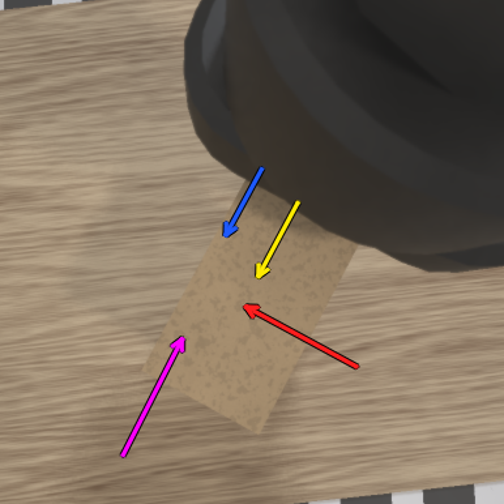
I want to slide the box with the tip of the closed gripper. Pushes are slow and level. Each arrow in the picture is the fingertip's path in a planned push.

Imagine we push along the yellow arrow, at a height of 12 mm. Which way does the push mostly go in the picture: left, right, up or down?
down

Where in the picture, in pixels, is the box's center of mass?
(244, 304)

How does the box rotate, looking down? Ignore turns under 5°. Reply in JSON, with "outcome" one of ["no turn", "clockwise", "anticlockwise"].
{"outcome": "no turn"}
